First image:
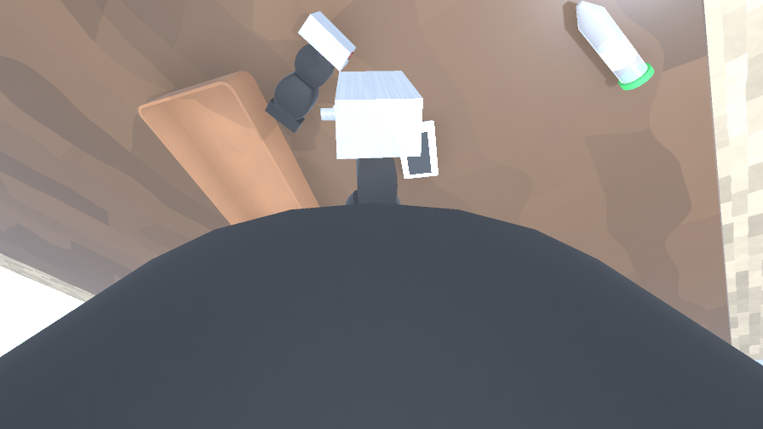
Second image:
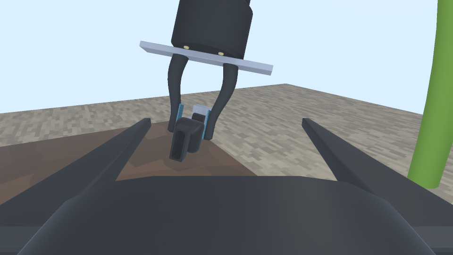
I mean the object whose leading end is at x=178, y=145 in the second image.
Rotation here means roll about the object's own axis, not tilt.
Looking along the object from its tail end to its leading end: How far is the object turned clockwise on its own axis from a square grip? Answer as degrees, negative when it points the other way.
-4.3
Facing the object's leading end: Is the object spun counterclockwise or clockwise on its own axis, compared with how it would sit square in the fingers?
Clockwise
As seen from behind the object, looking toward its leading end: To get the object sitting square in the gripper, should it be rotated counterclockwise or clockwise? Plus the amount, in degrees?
Clockwise, 4.3°
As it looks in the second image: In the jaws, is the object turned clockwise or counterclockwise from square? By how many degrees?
Clockwise, 4.3°
